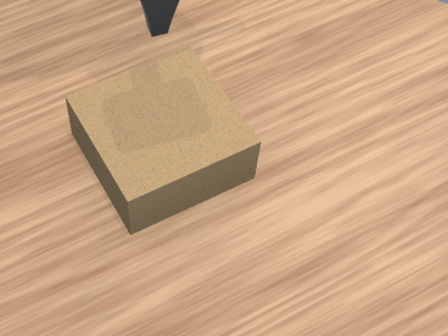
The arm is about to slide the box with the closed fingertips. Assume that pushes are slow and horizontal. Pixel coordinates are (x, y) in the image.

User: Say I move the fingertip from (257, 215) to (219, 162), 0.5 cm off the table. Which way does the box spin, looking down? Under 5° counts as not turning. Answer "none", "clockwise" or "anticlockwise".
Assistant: anticlockwise
